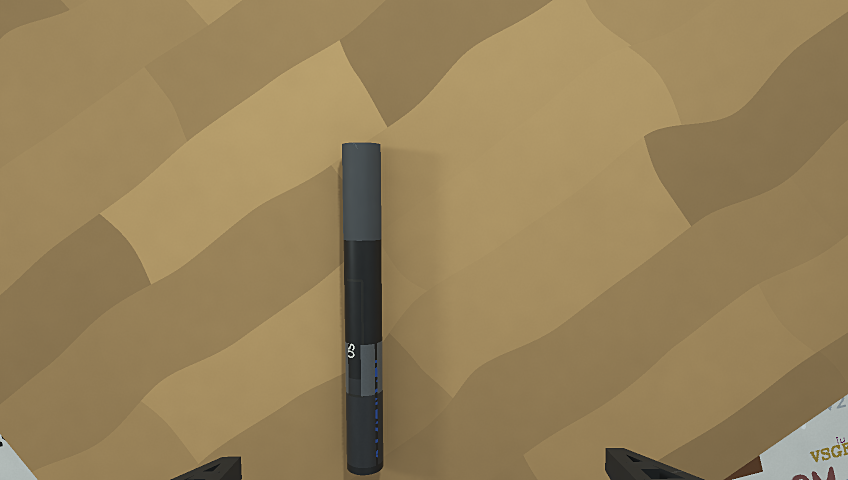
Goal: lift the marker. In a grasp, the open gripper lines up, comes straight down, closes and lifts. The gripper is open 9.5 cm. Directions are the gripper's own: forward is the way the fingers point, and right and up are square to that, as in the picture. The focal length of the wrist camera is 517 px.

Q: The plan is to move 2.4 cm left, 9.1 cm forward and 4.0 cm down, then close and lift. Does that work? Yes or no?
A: Yes
